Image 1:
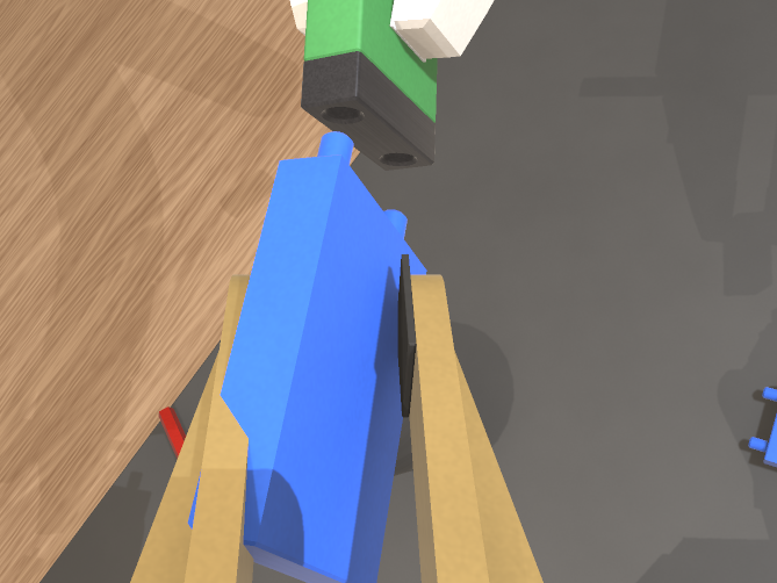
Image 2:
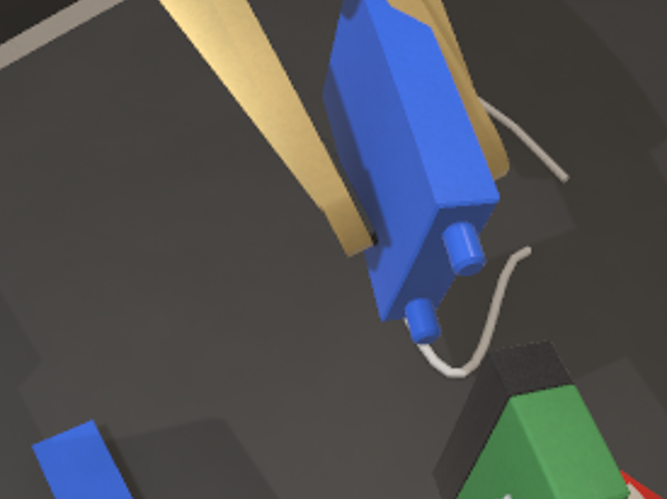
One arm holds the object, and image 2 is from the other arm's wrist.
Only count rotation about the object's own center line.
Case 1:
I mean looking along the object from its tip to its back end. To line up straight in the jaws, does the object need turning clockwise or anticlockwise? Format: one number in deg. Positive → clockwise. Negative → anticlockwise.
-24.9

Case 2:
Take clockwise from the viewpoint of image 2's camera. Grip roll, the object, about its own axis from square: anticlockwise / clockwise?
clockwise

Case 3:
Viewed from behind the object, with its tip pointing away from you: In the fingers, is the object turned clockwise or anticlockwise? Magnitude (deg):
24.9 degrees anticlockwise
